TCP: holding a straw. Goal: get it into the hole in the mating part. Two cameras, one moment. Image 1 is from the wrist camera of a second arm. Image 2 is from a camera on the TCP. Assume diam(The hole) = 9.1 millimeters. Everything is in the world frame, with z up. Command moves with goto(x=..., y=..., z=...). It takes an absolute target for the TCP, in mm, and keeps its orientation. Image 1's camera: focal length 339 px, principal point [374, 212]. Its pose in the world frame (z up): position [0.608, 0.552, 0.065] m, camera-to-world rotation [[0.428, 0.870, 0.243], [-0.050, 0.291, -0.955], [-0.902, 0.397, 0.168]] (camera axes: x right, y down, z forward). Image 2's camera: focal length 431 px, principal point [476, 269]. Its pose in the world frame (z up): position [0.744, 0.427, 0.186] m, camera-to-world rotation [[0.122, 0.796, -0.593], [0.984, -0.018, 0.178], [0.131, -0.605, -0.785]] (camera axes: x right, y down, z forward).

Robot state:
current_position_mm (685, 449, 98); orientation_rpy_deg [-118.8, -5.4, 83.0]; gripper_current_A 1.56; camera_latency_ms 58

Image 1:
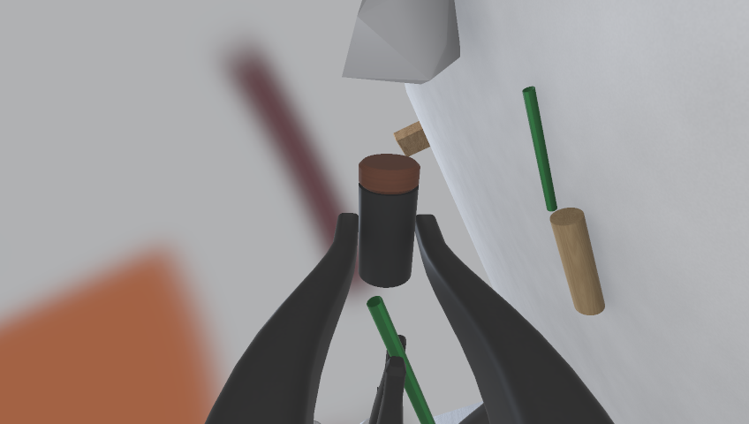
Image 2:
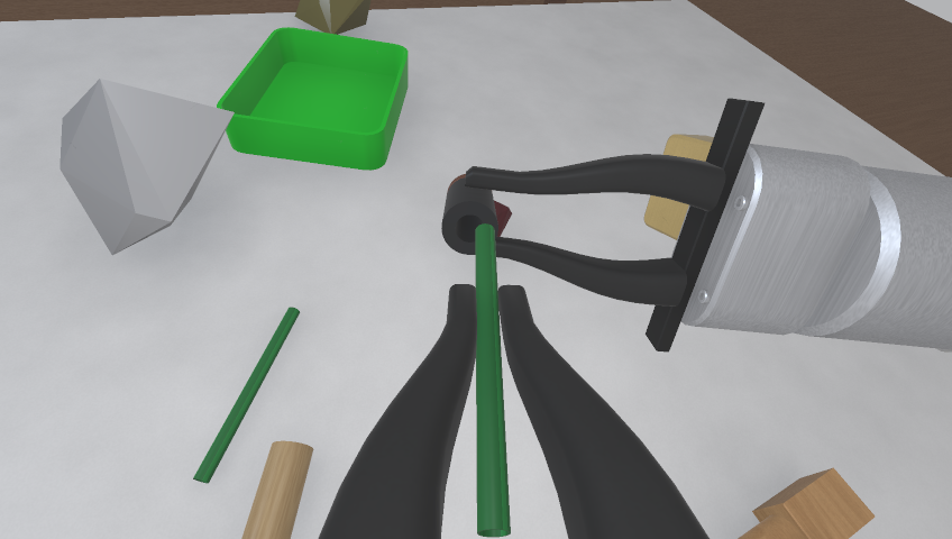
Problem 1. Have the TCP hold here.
goto(x=685, y=449, z=98)
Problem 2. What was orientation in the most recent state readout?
[-118.8, -5.4, 83.0]
